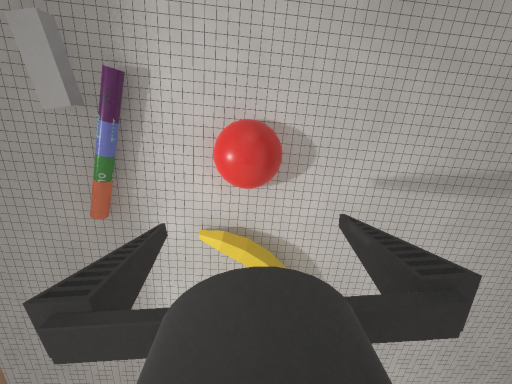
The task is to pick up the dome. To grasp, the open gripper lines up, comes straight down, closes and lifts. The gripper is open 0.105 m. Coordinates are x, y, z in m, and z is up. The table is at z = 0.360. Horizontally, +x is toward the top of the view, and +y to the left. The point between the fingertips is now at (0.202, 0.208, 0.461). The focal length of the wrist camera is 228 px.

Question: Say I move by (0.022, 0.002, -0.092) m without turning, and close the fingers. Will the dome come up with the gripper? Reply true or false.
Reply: true

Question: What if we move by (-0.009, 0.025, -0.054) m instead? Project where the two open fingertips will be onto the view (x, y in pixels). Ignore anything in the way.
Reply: (159, 208) and (284, 201)

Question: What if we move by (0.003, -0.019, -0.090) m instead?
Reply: (216, 181) and (323, 175)

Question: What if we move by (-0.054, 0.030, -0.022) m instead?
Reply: (145, 278) and (281, 270)

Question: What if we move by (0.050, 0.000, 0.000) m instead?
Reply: (154, 146) and (350, 136)
